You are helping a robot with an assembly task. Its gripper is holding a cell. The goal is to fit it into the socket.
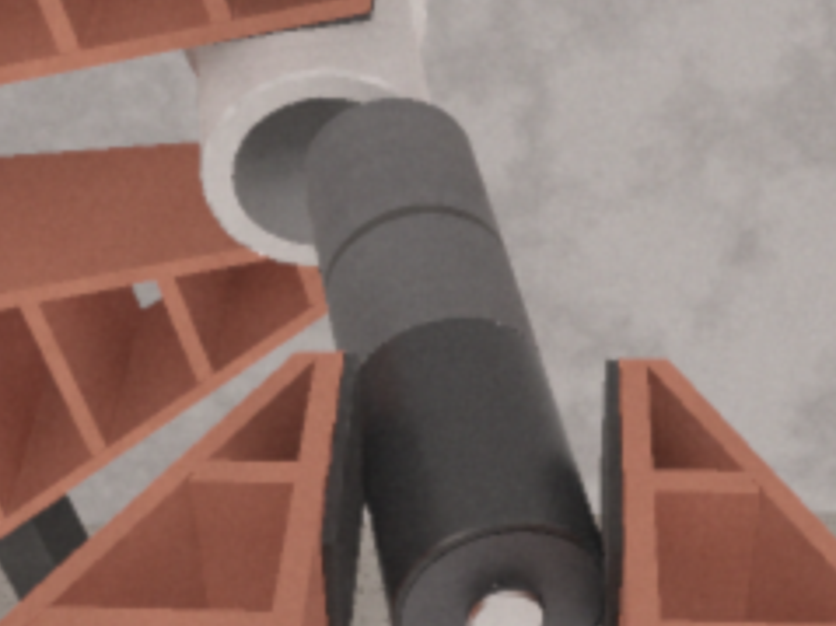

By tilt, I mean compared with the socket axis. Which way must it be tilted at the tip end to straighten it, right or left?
right

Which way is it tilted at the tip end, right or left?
left

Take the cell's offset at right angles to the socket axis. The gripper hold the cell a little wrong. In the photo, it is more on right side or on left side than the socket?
Right side
